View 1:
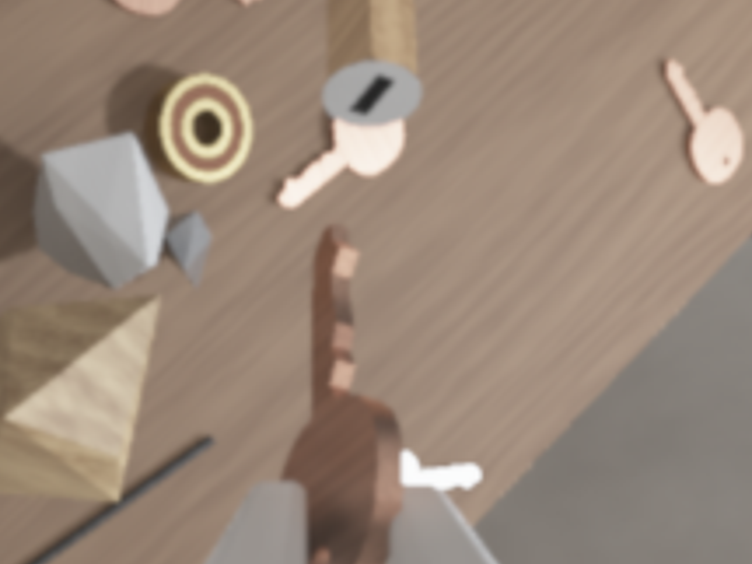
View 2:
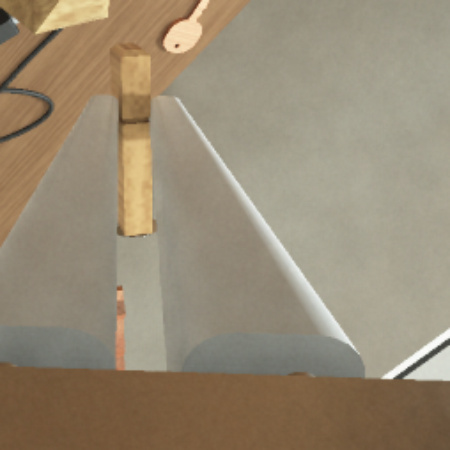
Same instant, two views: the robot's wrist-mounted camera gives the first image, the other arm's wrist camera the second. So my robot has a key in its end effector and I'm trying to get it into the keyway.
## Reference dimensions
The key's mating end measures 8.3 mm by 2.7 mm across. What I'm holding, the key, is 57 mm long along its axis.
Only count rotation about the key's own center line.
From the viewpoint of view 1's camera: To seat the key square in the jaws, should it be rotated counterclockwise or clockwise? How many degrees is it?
counterclockwise, 28°
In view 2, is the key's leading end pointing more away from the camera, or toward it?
toward
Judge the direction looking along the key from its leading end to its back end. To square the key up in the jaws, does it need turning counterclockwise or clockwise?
clockwise
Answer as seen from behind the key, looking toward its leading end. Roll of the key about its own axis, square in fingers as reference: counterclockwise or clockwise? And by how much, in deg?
clockwise, 28°
